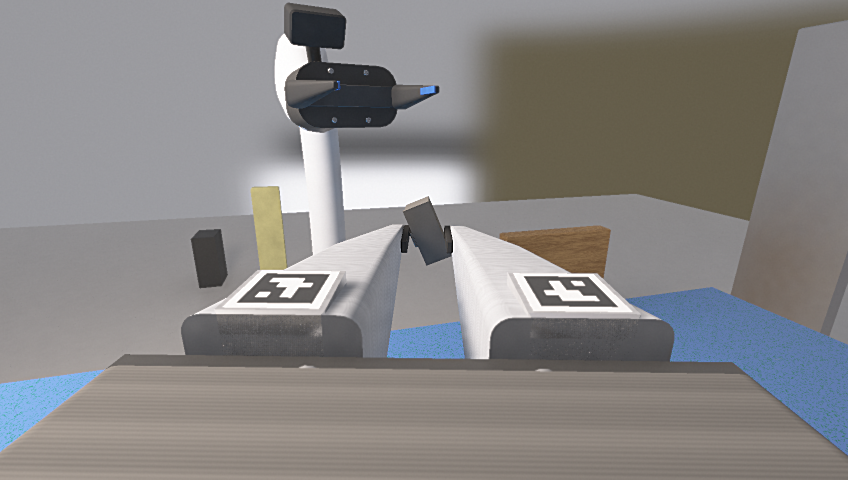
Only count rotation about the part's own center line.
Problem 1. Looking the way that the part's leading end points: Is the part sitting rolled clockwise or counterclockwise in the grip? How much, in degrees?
23 degrees counterclockwise
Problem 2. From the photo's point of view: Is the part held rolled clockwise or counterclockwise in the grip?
Counterclockwise
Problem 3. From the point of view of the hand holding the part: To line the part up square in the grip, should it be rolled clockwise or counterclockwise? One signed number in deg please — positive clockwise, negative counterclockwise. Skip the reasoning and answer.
23
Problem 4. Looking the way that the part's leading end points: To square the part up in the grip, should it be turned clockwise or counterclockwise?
Clockwise
